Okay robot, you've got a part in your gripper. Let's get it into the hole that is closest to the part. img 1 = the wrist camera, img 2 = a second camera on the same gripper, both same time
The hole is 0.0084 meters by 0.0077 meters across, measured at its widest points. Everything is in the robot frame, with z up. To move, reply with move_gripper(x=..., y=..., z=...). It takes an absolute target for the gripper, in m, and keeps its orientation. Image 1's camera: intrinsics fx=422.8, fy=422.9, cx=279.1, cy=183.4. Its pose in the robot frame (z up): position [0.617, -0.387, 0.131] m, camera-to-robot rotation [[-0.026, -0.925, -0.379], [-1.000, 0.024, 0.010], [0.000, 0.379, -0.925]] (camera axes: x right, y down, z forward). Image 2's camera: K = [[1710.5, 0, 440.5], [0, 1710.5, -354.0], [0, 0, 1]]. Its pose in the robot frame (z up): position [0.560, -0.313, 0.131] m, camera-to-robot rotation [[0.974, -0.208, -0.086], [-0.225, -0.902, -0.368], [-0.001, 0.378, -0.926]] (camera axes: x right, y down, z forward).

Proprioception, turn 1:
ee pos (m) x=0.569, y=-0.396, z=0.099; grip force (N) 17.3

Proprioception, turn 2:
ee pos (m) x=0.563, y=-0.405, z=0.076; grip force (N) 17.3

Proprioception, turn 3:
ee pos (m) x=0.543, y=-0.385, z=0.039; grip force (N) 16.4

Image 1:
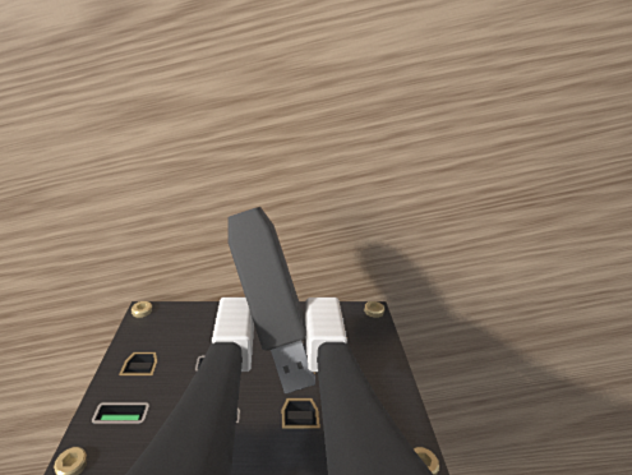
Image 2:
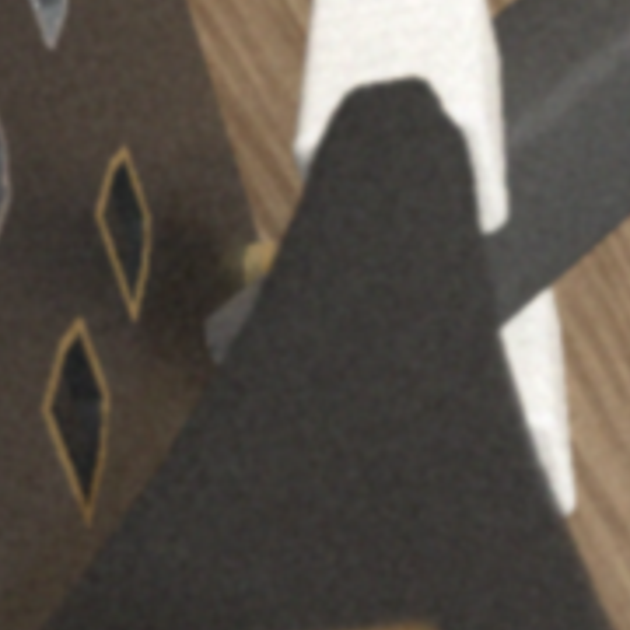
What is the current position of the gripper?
x=0.543, y=-0.385, z=0.039
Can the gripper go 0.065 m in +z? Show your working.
Now at x=0.543, y=-0.385, z=0.039
Move by x=0.000, y=0.000, z=0.065
x: 0.543 + 0.000 = 0.543
y: -0.385 + 0.000 = -0.385
z: 0.039 + 0.065 = 0.104
Answer: move_gripper(x=0.543, y=-0.385, z=0.104)
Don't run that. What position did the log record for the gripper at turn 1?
x=0.569, y=-0.396, z=0.099
